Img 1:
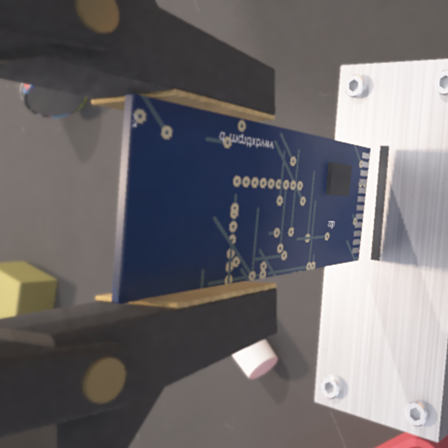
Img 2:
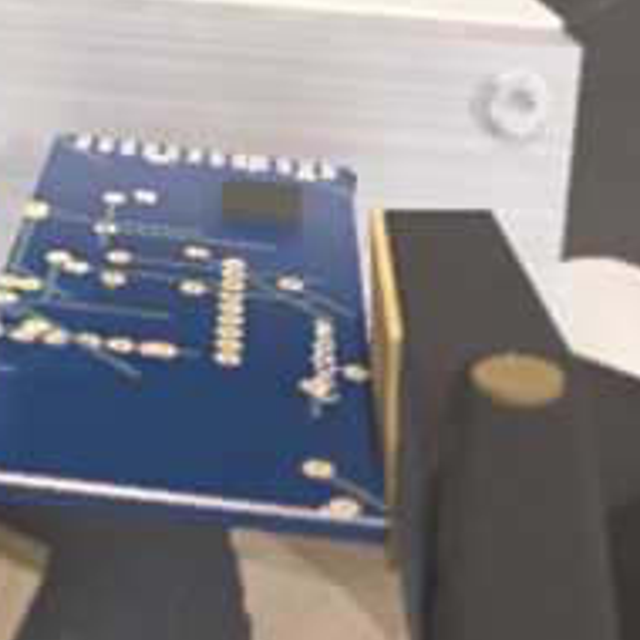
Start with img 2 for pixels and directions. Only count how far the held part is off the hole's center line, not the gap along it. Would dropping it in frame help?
Yes
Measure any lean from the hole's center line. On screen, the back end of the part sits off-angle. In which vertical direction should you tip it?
Up
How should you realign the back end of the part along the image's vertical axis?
Tilt it up
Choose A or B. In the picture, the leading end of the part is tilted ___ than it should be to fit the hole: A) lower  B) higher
B
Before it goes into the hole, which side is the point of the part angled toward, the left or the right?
It's angled toward the right.
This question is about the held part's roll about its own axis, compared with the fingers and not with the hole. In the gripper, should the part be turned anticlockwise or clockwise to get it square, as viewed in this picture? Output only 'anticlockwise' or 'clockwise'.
anticlockwise
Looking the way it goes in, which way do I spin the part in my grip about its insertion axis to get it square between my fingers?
Counterclockwise
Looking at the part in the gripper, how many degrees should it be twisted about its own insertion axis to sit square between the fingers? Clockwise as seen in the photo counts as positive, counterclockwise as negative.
-7°
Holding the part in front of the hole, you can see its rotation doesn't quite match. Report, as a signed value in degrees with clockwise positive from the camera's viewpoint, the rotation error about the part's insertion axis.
+2 degrees
